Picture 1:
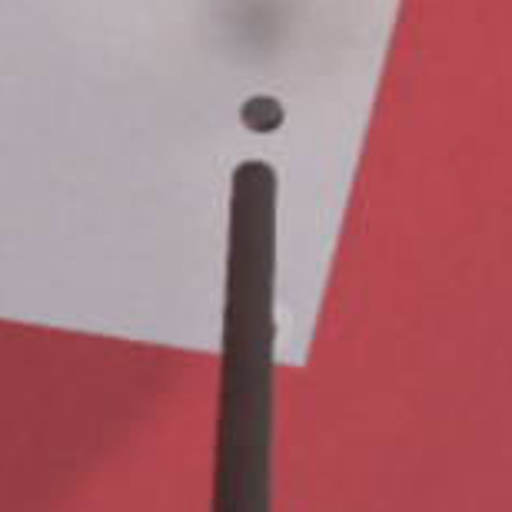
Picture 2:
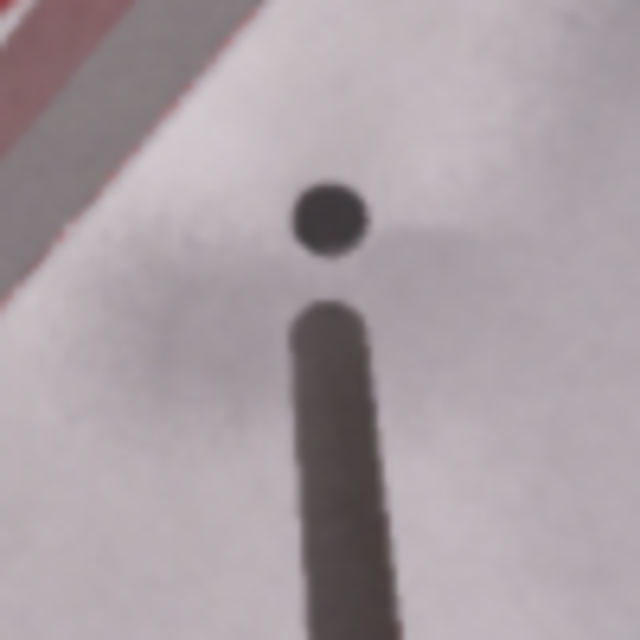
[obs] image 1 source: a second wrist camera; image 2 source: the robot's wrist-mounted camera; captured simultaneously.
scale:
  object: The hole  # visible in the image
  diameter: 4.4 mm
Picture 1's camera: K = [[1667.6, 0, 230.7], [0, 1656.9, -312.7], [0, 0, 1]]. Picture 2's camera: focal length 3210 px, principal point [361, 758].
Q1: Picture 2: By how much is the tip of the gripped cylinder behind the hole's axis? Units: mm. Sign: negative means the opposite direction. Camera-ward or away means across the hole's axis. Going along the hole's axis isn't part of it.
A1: 1.8

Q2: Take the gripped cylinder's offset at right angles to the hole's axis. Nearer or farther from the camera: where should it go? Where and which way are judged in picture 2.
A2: nearer
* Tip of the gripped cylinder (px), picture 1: [254, 177]
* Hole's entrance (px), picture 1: [262, 114]
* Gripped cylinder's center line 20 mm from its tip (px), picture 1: [247, 333]
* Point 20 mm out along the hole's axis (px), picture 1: [266, 244]
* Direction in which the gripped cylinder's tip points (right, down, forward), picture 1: [0.04, -0.34, 0.94]
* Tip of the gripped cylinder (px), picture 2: [328, 335]
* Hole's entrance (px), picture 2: [330, 220]
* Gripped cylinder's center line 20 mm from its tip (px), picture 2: [342, 496]
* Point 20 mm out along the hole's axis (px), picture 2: [325, 359]
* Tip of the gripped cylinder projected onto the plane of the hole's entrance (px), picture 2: [331, 251]
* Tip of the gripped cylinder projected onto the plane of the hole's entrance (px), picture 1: [252, 101]

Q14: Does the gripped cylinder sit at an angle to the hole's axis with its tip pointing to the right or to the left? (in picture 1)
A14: Right

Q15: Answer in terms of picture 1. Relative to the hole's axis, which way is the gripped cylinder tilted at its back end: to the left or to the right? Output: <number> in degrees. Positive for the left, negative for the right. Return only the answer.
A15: 2
